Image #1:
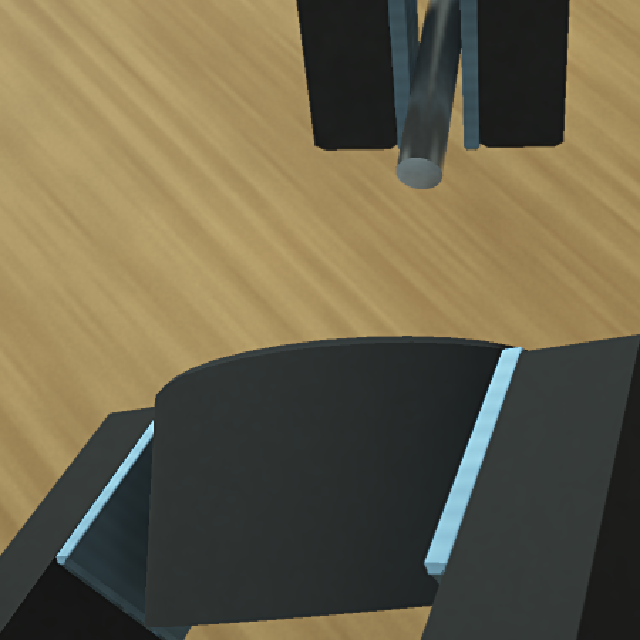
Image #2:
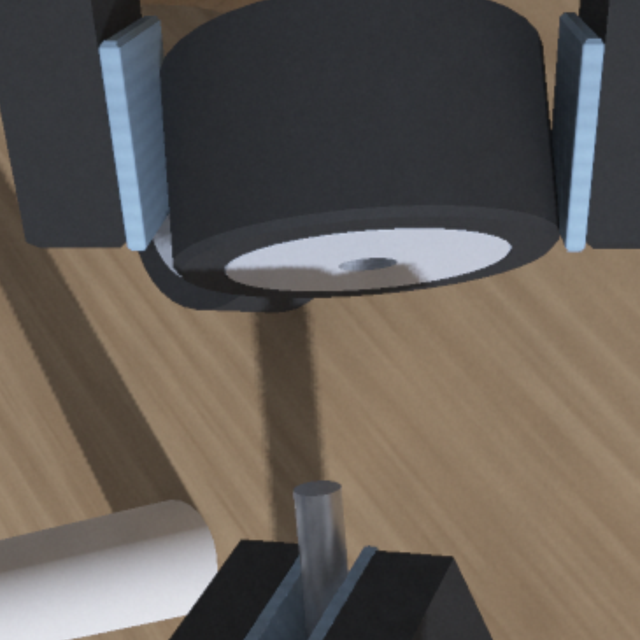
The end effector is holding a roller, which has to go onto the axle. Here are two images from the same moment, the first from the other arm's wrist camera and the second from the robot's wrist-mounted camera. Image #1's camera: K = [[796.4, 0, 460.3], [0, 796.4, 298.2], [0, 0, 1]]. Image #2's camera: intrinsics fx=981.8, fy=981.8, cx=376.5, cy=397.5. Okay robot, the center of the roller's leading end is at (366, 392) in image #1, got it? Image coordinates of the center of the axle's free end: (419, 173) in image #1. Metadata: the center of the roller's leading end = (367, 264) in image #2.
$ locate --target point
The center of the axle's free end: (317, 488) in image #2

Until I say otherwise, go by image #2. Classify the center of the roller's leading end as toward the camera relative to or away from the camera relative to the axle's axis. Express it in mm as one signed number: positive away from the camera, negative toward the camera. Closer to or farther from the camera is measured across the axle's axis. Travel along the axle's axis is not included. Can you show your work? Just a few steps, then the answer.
Image #2: leading end at (367, 264), axle at (317, 488)
Image #1: leading end at (366, 392), axle at (419, 173)
Let g be the gap along the axis, d the offset away from image #2's camera, and s the offset to the right in image #2
s ≈ 7.4 mm
In image #2 it looks 23.6 mm out along the axis: 0.95 g + 0.31 d - 0.01 s = 23.6
In image #1 it looks -1.7 mm across the axis (right is positive): 0.73 d - 0.68 s = -1.7
Solving: g = 23.4 mm, d = 4.6 mm
Answer: 4.6
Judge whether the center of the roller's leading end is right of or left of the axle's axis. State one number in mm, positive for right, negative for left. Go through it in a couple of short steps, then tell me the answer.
Leading end at (367, 264), axle at (317, 488)
Gap along the axis ≈ 23.4 mm
Pushed straight on, it lands at (382, 470)
Its miss has a component of 66.7 px right
Scale that way ≈ 8.98 px/mm
Offset = 66.7 / 8.98 = 7.4 mm
Answer: 7.4
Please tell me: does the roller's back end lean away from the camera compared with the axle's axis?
yes
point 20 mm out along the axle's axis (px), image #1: (393, 327)
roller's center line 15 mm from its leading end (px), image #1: (372, 541)
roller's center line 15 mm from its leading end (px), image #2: (356, 129)
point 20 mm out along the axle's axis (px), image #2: (301, 306)
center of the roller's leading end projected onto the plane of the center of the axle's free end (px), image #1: (397, 217)
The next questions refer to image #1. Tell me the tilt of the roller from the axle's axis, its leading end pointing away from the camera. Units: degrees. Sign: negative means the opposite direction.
-11
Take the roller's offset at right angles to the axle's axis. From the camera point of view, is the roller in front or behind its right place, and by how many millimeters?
Behind, 8.6 mm
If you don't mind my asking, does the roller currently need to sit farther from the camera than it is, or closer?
closer
